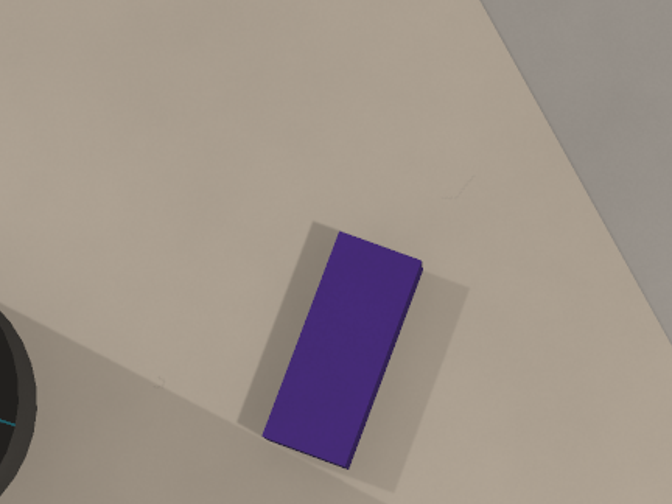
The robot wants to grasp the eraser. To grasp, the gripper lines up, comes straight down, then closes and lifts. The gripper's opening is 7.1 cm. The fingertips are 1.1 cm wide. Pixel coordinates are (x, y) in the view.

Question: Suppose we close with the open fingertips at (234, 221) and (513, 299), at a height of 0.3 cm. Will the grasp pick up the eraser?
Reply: Yes
